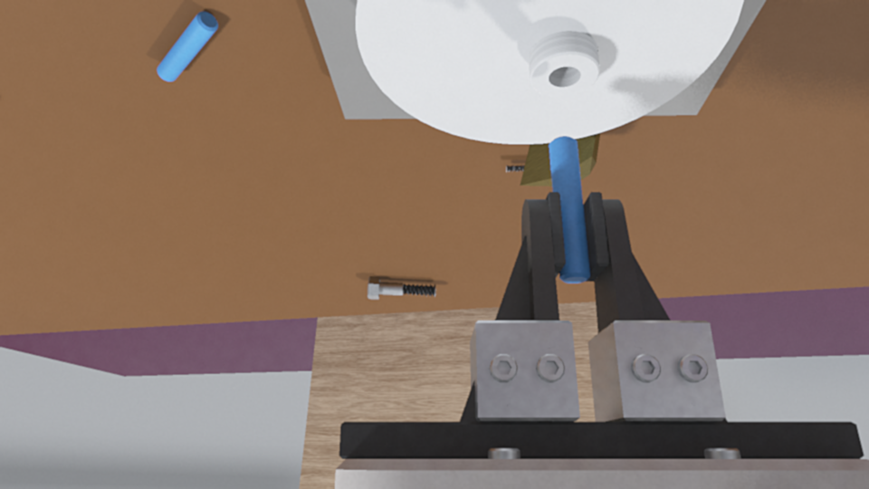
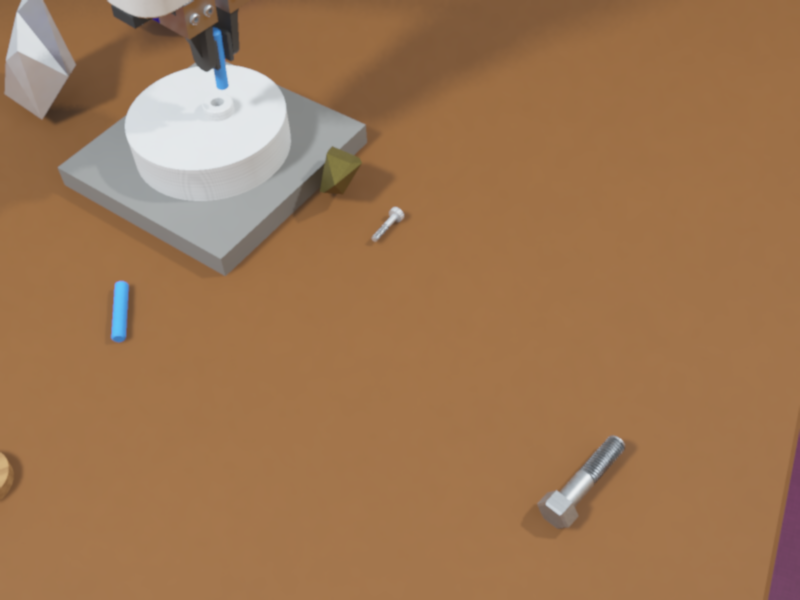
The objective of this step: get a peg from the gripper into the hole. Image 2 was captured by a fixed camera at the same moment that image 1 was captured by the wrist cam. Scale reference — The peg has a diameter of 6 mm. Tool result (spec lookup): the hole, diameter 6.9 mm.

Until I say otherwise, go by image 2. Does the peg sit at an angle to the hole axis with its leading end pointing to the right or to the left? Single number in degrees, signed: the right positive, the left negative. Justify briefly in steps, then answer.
Leading end at x=222, y=87
30 mm back along its center line: x=214, y=33
If it were straight, that would be at x=210, y=33
The difference has a component of 3.2 px to the right
At about 2.26 px/mm, that's 3.2 / 2.26 = 1.4 mm
Its back end leans asin(1.4 / 30) = 3° that way, so its leading end points to the left
Answer: -3
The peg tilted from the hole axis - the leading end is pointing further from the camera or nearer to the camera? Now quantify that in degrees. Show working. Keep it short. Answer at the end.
If it were straight, the peg would be seen about 53° from end-on
It's seen about 52° from end-on
Its back end leans 53 - 52 = 1° nearer to the camera, so its leading end points further from the camera
Answer: further, 1°
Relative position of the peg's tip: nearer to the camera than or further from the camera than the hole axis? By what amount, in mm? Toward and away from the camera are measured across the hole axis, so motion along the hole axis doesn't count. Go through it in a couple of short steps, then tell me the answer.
Image 2: leading end at x=222, y=87, hole at x=217, y=102
Image 1: leading end at x=562, y=141, hole at x=564, y=77
Let g be the gap along the axis, d the offset away from image 2's camera, and s the offset to the right in image 2
s ≈ 4.1 mm
In image 2 it looks 6.3 mm out along the axis: 0.79 g + 0.61 d = 6.3
In image 1 it looks 13.4 mm out along the axis: 0.78 g - 0.39 d + 0.48 s = 13.4
Solving: g = 12.0 mm, d = -5.3 mm
Answer: nearer, 5.3 mm
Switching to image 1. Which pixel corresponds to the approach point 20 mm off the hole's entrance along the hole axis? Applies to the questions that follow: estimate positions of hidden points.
x=570, y=157
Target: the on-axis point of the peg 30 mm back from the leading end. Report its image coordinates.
x=574, y=273
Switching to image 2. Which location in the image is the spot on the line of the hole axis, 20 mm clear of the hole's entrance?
x=209, y=68
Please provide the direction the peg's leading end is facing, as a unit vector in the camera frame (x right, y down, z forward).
[-0.01, 0.63, 0.78]
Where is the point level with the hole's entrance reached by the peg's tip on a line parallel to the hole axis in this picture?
x=227, y=107
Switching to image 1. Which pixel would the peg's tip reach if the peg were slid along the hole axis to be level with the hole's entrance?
x=559, y=96
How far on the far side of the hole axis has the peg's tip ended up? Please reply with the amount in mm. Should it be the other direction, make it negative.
6.4
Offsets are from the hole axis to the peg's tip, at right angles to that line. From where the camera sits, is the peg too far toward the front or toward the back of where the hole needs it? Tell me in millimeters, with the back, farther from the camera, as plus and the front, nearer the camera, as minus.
+6.4 mm
